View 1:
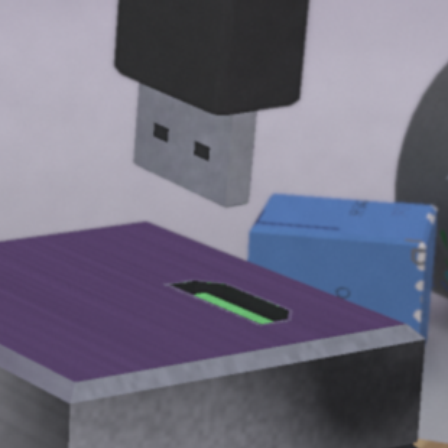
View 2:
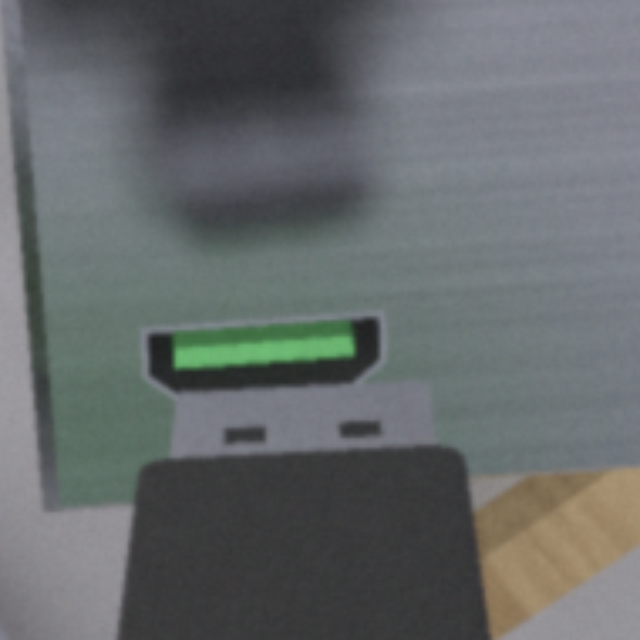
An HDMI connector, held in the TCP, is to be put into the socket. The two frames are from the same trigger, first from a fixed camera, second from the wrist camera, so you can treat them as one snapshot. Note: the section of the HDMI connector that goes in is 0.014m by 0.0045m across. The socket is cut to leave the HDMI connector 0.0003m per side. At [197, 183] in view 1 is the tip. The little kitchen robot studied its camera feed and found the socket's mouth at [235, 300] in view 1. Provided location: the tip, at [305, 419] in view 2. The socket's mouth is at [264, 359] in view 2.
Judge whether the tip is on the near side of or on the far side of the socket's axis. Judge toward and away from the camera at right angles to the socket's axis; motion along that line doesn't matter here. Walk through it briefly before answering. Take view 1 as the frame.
View 1: tip at [197, 183], socket at [235, 300]
View 2: tip at [305, 419], socket at [264, 359]
Let g be the gap along the axis, d the offset away from view 1's camera, and s the offset to the right in view 1
s ≈ -4.0 mm
In view 1 it looks 10.6 mm out along the axis: 0.96 g + 0.28 d = 10.6
In view 2 it looks 1.9 mm across the axis (right is positive): 0.77 d - 0.64 s = 1.9
Solving: g = 11.3 mm, d = -0.9 mm
Answer: near side
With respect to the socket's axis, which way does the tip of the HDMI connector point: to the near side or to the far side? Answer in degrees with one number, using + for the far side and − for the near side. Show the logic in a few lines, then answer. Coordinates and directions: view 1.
If it were straight, the HDMI connector would be seen about 76° from end-on
It's seen about 72° from end-on
Its tail end leans 76 - 72 = 4° to the near side, so its tip points to the far side
Answer: 4
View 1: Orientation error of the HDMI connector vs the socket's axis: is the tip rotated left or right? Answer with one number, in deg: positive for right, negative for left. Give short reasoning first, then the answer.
Tip at [197, 183]
10 mm back along its center line: [205, 77]
If it were straight, that would be at [202, 75]
The difference has a component of 3.7 px right
At about 11.09 px/mm, that's 3.7 / 11.09 = 0.3 mm
Its tail end leans asin(0.3 / 10) = 2° that way, so its tip points left
Answer: -2
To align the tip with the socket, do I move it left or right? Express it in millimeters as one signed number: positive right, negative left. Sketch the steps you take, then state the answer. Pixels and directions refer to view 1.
Tip at [197, 183], socket at [235, 300]
Gap along the axis ≈ 11.3 mm
Pushed straight in, it lands at [192, 301]
Its miss has a component of 43.0 px left
Scale that way ≈ 10.75 px/mm
Offset = 43.0 / 10.75 = 4.0 mm
Answer: 4.0
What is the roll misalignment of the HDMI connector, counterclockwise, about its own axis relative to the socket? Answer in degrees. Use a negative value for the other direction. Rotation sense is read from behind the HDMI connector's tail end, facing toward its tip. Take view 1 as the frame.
2
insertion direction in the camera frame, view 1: [-0.03, 0.95, 0.30]
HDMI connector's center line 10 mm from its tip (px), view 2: [306, 542]
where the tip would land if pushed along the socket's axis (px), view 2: [289, 304]
